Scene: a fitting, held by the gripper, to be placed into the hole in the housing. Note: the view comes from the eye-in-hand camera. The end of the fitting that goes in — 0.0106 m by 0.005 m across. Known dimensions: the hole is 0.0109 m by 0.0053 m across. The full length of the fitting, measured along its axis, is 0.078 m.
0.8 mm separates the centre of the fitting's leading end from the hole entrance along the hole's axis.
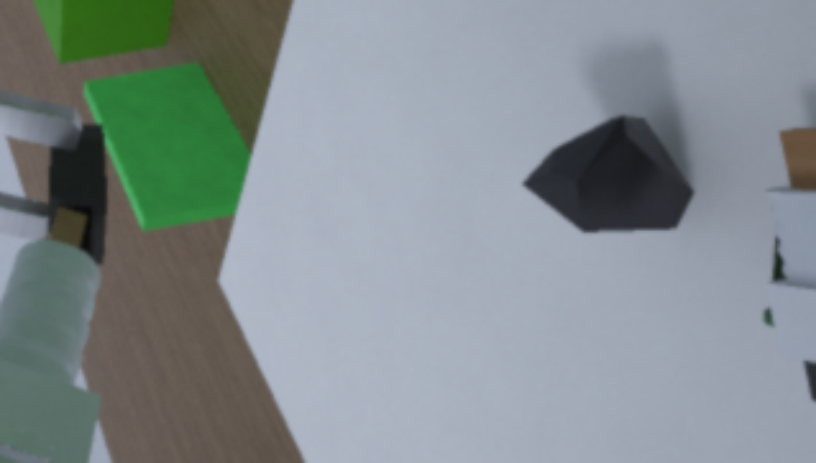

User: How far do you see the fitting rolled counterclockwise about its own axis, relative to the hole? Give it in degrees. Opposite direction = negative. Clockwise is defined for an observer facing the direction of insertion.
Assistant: -13.6
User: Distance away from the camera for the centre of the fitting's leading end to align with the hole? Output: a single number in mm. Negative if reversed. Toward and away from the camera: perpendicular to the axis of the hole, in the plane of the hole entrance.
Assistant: +0.6
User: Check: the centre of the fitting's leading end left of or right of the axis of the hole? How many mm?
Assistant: 1.9 mm left
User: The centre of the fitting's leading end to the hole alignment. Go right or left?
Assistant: Right
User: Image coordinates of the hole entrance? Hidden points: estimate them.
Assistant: [76, 231]
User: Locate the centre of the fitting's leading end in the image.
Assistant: [65, 231]
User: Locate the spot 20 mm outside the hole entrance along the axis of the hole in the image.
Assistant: [77, 310]
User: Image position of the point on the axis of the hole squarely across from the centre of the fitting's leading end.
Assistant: [76, 234]
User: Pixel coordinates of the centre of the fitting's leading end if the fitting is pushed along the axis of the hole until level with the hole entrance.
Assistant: [65, 229]
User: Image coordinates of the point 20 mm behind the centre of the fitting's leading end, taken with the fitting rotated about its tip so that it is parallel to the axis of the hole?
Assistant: [65, 311]
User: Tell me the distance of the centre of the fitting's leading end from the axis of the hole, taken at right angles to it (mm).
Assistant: 2.0
